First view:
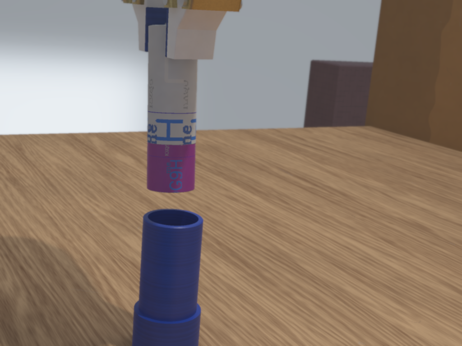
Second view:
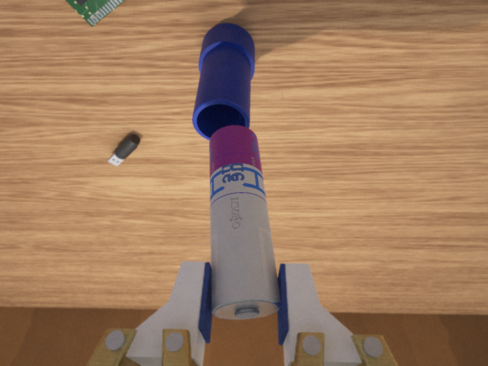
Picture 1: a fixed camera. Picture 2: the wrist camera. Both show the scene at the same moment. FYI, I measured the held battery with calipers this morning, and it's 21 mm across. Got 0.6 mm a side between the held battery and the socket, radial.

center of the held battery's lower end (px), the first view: (170, 188)
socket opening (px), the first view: (173, 217)
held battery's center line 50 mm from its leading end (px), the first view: (172, 74)
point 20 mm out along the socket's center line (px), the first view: (176, 173)
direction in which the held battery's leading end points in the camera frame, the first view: [-0.03, 0.99, 0.15]
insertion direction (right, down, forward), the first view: [-0.08, 0.97, 0.24]
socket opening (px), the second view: (221, 123)
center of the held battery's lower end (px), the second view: (233, 142)
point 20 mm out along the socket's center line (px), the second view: (217, 156)
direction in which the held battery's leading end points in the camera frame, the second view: [-0.08, -0.80, 0.60]
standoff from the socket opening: 11.2 mm
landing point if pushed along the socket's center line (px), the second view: (234, 124)
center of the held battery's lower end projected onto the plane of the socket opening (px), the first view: (169, 213)

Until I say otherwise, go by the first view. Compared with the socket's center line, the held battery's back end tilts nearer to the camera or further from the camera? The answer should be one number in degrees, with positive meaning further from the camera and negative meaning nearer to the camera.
5

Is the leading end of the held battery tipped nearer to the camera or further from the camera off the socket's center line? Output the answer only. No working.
nearer

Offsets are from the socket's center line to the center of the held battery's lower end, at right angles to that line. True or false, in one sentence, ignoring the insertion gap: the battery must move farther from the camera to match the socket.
False, it must not move farther from the camera.

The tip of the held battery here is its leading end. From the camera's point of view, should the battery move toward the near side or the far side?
Toward the near side.

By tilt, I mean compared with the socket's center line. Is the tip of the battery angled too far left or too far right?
Too far right

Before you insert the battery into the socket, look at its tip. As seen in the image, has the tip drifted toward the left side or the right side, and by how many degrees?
The right side, 3 degrees

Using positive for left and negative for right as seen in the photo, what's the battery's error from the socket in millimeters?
+1.9 mm

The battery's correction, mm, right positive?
1.9 mm
